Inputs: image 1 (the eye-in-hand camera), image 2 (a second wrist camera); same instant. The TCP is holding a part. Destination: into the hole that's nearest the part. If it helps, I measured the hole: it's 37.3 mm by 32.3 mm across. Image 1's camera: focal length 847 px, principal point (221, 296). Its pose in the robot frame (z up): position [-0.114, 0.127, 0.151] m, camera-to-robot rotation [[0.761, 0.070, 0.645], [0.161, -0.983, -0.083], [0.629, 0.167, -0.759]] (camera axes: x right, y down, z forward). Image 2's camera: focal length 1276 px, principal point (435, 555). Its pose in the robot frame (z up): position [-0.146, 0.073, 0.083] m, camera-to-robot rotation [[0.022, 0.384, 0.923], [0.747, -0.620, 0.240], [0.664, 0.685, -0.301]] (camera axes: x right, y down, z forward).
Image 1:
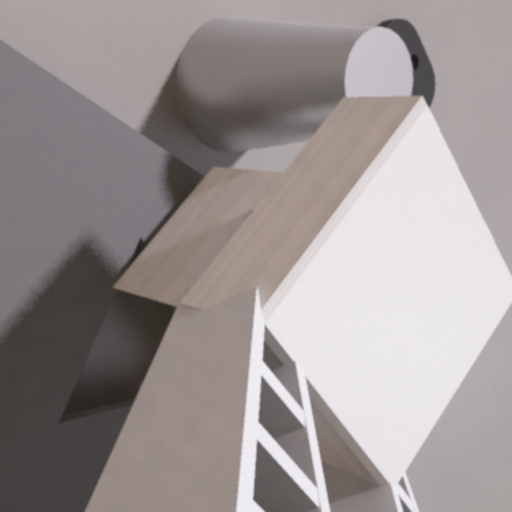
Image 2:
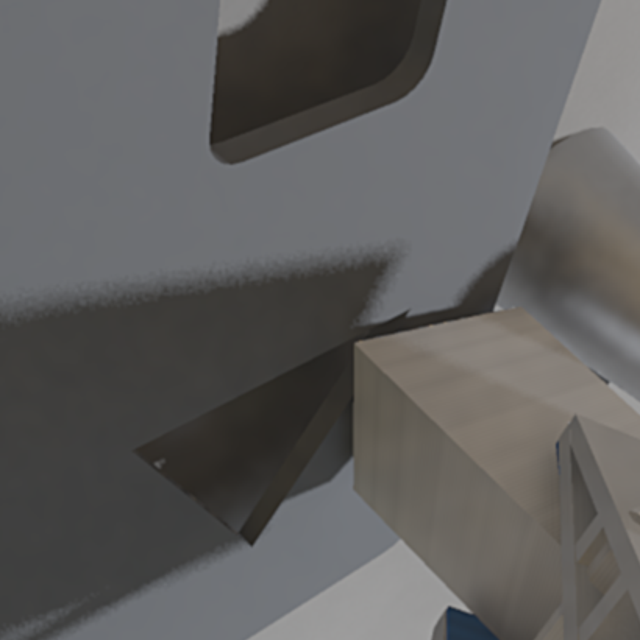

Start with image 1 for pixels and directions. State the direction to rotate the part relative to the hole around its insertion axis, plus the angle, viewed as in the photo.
counterclockwise, 18°
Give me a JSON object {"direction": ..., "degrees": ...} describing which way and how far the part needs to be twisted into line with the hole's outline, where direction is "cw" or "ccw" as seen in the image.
{"direction": "ccw", "degrees": 18}
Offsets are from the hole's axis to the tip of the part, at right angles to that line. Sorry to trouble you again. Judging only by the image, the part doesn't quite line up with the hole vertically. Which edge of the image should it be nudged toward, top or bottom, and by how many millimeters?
Bottom, 19.3 mm
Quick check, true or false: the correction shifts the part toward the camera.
True
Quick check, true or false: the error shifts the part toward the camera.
False
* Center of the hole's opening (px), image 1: (143, 348)
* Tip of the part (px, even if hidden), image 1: (187, 256)
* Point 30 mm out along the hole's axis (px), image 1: (245, 386)
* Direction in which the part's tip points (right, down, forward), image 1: [-0.63, -0.17, 0.76]
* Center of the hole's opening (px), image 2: (270, 439)
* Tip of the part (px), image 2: (405, 376)
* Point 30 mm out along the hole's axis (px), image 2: (450, 628)
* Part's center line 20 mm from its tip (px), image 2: (520, 489)
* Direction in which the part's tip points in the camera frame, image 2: [-0.66, -0.68, 0.30]
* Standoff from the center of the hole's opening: 1.3 mm
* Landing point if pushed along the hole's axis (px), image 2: (398, 370)
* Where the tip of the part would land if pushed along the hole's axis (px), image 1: (183, 255)
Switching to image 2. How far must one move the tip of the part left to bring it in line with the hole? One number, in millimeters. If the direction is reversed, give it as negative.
16.1
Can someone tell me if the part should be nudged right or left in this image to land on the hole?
It should be nudged left.
